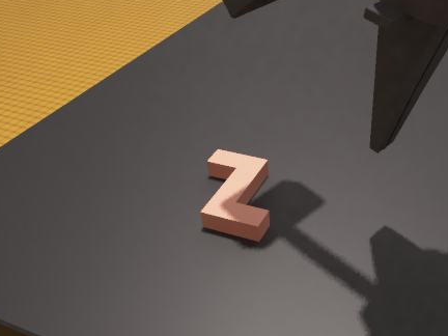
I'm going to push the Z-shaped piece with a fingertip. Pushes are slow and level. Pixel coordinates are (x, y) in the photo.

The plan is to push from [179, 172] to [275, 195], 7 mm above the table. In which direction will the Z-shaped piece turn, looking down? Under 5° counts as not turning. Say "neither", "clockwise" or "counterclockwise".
clockwise
